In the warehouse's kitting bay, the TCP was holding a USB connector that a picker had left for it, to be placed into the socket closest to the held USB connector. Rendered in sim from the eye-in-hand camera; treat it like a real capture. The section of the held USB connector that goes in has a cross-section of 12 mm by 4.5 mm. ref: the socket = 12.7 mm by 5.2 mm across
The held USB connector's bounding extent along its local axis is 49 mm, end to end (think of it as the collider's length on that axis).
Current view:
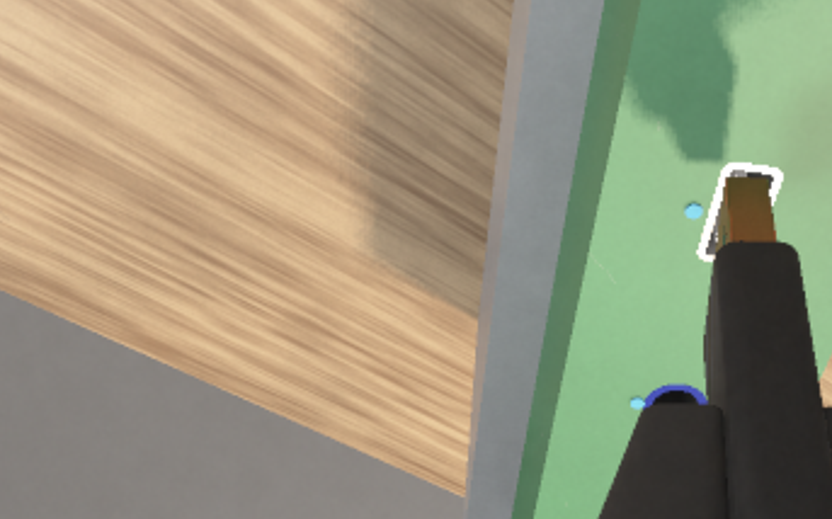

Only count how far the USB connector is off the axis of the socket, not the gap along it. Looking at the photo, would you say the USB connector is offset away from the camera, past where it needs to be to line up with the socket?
No
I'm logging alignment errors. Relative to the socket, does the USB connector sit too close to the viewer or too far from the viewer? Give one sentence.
It sits too close to the viewer.
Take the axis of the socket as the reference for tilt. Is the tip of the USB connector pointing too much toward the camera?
No
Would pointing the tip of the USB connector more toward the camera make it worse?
No
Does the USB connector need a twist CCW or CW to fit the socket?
It needs a 9° twist CW.
